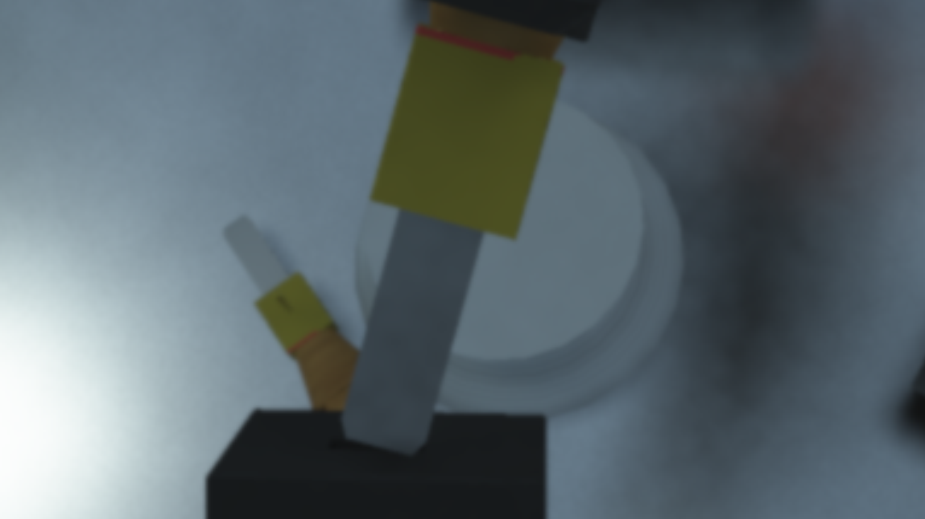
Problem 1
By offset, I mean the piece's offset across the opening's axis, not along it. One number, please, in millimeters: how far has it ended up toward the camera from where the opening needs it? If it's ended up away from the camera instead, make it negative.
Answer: +3.4 mm
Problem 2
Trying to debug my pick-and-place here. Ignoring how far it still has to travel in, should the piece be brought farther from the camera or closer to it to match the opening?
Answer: Farther
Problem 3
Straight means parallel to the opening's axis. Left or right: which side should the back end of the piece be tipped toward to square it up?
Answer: Left
